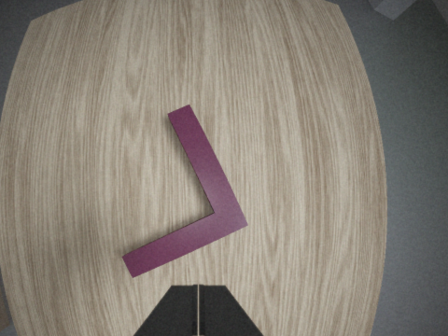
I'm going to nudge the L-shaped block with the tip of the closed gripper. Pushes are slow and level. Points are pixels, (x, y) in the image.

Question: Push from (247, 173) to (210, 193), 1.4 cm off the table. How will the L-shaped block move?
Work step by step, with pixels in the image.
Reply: In the image, it goes mostly left.
The center of mass is at (192, 201).
The push's line passes through the center of mass.
Pushing left, through the center of mass, slides it with almost no turn.
Answer: It slides along with almost no turn.
